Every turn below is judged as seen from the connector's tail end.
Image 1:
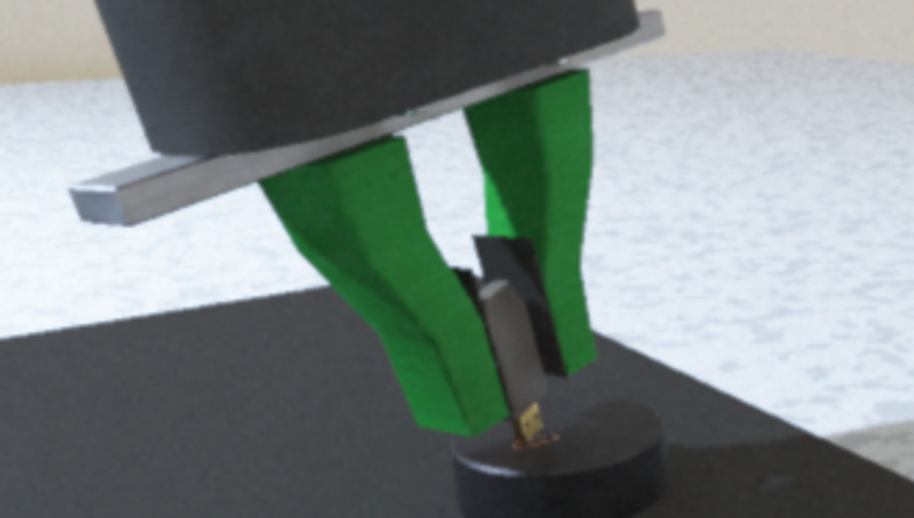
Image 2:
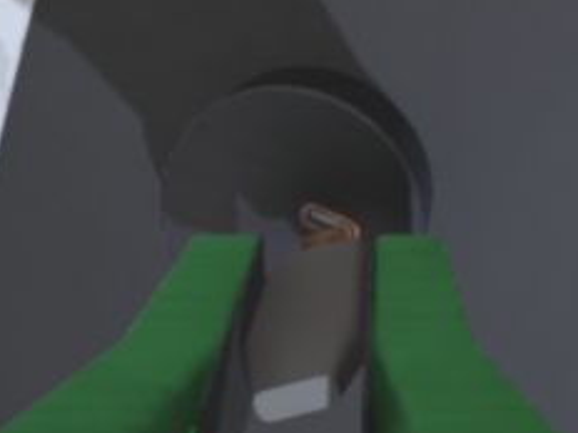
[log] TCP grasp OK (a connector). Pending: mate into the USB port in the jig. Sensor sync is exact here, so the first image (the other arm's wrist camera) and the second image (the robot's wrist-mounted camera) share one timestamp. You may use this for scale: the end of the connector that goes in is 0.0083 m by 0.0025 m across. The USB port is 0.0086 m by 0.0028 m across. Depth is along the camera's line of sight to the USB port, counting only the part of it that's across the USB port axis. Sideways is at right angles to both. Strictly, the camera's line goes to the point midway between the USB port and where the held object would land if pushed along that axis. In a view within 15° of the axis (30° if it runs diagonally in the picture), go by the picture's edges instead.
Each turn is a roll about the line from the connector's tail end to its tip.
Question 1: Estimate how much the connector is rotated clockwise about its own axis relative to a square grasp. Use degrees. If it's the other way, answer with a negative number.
-17
